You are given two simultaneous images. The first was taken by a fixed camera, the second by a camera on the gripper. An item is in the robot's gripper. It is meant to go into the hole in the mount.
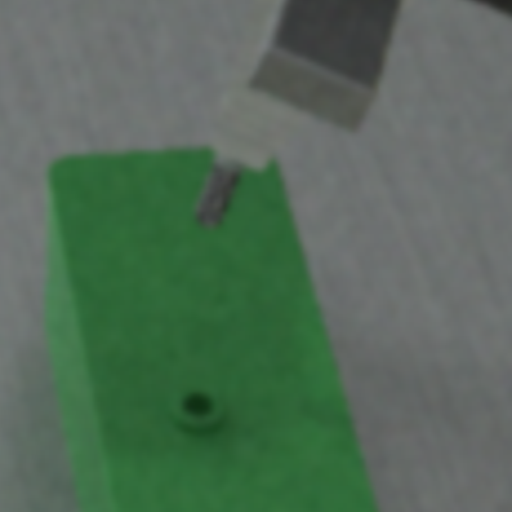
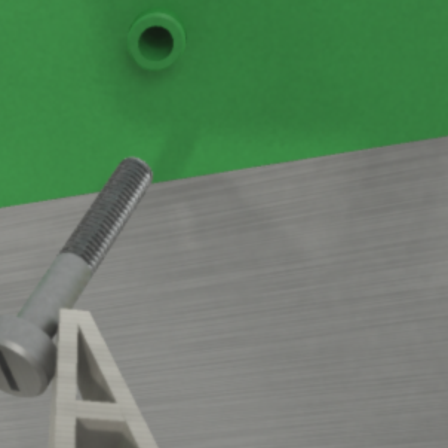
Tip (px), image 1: (208, 216)
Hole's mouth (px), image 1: (198, 404)
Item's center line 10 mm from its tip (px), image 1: (223, 179)
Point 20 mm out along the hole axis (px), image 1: (203, 301)
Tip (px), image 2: (136, 172)
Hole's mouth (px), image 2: (155, 43)
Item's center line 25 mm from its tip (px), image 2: (26, 340)
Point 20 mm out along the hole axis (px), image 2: (140, 108)
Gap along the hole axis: 34.9 mm
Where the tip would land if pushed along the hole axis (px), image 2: (163, 45)
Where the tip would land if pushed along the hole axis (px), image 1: (200, 399)

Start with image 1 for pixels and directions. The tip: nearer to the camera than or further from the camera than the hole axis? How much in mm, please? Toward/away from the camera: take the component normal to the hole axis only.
Further, 1.1 mm

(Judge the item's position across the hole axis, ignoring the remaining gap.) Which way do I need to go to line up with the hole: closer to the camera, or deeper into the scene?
Closer to the camera.

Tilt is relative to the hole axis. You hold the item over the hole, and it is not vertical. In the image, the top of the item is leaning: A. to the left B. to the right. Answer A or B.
B

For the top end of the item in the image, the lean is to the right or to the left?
right

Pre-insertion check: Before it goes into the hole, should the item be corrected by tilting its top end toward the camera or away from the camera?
Its top end should be tilted 17.3° away from the camera.

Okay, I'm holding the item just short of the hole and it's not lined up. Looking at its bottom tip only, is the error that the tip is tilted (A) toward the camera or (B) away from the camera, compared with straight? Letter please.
B

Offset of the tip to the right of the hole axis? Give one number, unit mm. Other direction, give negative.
+0.2
